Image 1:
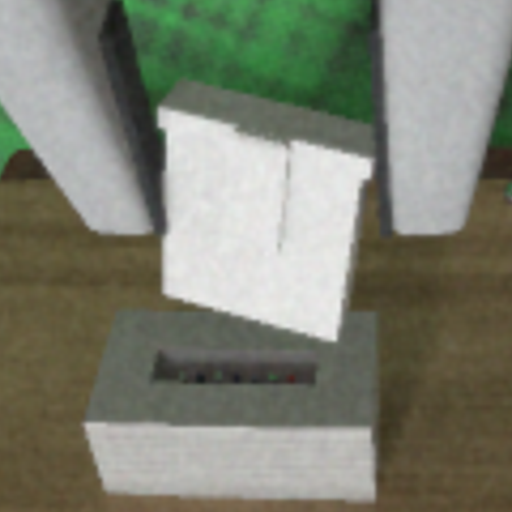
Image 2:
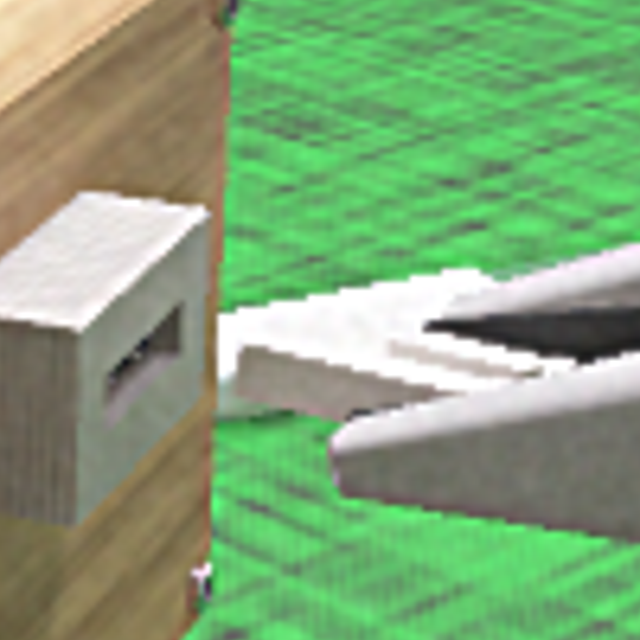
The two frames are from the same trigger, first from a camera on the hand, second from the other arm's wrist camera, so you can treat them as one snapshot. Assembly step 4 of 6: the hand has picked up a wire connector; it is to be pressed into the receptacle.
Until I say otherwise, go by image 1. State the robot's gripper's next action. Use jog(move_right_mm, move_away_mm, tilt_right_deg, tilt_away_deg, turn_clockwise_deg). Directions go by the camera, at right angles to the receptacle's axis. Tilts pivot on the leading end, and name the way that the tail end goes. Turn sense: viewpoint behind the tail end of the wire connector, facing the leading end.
jog(-3.0, 5.7, -9, 2, -11)
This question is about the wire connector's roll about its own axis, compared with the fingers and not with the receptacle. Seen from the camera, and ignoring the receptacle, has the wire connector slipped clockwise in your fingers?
Yes
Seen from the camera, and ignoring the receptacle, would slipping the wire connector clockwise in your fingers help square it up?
No
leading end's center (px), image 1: (255, 304)
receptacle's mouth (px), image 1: (234, 366)
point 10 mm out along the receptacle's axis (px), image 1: (223, 296)
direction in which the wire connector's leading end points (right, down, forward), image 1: [-0.16, 0.78, 0.60]
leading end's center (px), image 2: (283, 353)
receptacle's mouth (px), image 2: (145, 364)
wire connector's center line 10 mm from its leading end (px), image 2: (395, 380)
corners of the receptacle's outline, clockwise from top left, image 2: (106, 373), (183, 299), (180, 356), (105, 432)
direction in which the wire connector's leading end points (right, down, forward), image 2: [-0.84, -0.26, 0.47]
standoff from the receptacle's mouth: 13 mm
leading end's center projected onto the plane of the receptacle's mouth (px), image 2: (128, 327)
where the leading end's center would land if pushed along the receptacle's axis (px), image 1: (269, 400)
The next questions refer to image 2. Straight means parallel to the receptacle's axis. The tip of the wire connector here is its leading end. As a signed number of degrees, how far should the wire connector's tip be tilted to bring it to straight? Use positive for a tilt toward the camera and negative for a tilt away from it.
+8°
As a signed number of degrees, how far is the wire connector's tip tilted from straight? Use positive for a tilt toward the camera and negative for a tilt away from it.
-8°
